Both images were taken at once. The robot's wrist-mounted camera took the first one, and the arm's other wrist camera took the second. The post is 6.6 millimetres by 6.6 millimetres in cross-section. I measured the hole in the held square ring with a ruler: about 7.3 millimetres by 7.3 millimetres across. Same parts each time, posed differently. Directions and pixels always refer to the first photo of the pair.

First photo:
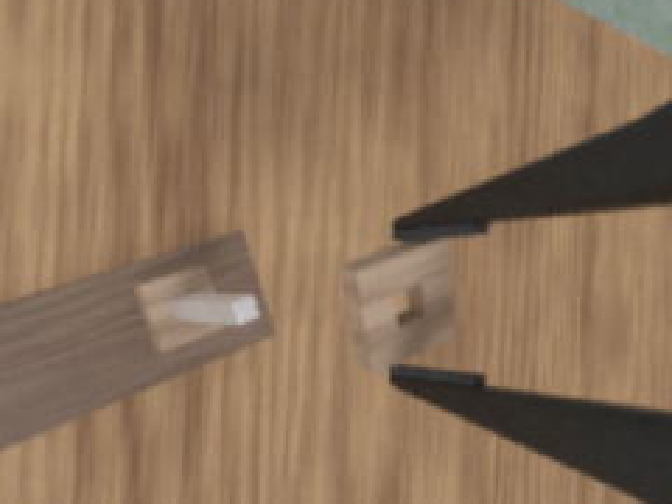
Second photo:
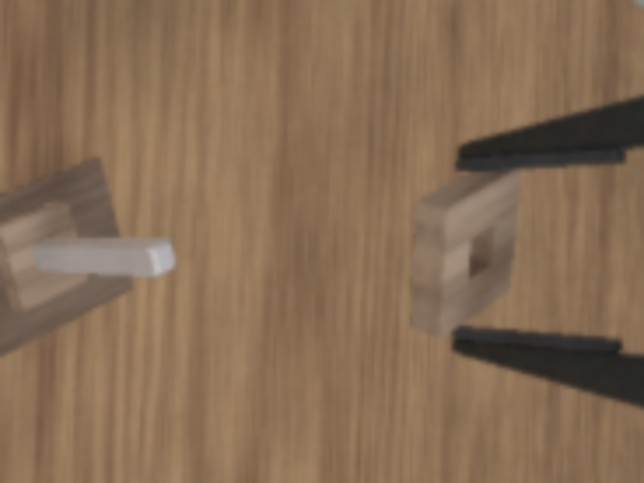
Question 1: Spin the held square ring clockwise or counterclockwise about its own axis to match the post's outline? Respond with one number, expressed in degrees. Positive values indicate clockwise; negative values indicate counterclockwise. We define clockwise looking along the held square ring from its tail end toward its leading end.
0

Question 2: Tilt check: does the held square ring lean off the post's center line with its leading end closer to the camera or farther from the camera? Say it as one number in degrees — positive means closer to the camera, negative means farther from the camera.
2

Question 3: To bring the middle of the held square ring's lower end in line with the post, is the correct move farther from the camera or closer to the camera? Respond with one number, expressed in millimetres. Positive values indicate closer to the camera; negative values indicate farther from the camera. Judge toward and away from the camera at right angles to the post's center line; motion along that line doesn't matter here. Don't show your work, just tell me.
-2.2

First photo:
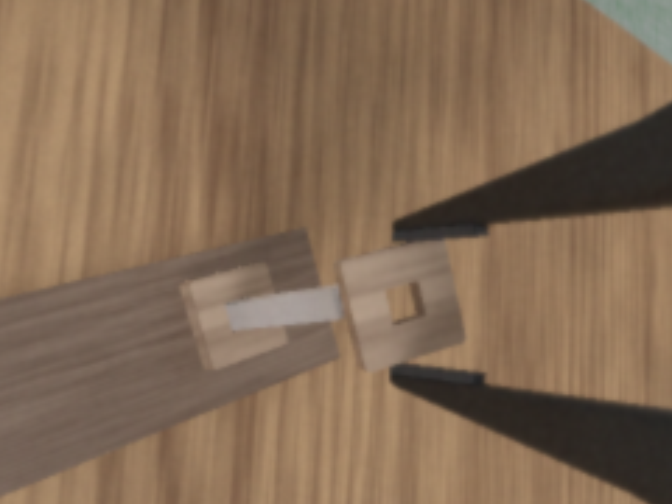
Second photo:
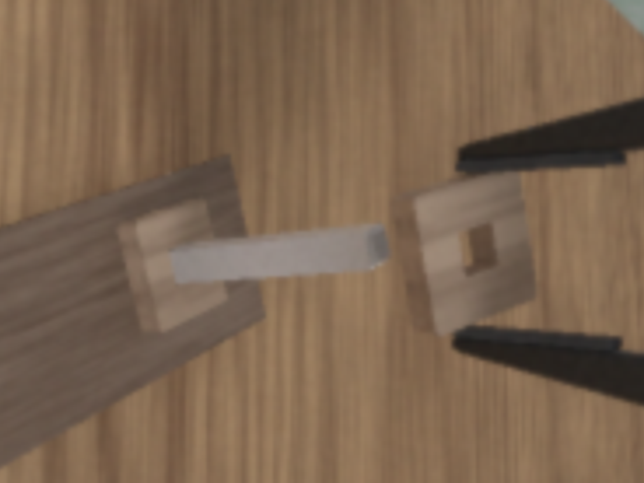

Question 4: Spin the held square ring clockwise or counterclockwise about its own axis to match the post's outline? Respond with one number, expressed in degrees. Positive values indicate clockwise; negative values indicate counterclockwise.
-1

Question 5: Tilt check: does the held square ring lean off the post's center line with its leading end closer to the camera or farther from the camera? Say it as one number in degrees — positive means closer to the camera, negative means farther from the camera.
-22

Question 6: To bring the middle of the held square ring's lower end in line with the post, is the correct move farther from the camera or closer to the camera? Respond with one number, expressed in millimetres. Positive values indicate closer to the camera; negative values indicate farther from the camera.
3.5
